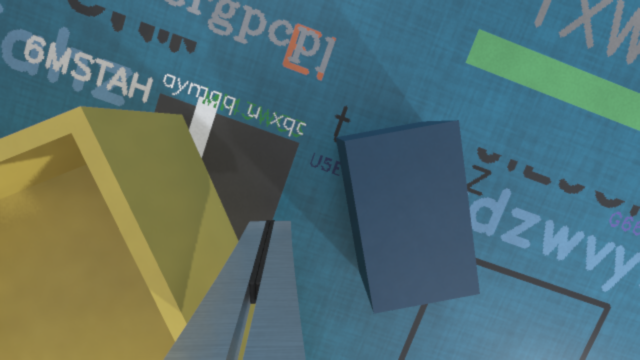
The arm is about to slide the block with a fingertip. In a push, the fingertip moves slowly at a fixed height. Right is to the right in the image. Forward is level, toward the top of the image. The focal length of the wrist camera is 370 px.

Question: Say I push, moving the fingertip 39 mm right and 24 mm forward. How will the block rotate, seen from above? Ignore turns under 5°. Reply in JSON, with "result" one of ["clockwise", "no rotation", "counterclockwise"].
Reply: {"result": "clockwise"}

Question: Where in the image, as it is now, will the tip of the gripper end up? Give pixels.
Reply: (387, 155)

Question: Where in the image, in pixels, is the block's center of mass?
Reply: (400, 207)

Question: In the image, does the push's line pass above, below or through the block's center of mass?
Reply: Above it

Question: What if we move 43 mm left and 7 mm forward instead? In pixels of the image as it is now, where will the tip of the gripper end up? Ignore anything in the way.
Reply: (139, 208)

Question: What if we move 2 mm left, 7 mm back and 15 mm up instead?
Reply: (258, 263)

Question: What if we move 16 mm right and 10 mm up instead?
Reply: (320, 236)

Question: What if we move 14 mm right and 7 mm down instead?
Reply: (310, 221)
